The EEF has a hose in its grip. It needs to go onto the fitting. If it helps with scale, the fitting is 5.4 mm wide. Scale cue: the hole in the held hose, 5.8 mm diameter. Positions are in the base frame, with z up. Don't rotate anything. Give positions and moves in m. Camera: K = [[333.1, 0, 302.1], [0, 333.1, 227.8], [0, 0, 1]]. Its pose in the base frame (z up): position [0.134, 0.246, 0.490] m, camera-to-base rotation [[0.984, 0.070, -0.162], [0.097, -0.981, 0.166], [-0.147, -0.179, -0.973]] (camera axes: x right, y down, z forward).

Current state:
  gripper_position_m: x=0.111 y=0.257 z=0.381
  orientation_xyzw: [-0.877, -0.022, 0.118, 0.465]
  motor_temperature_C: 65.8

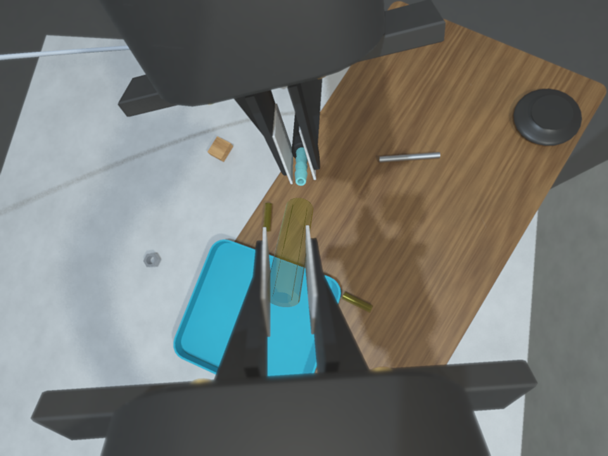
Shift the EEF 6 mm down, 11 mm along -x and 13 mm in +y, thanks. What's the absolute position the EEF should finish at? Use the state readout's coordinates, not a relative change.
x=0.100 y=0.270 z=0.375
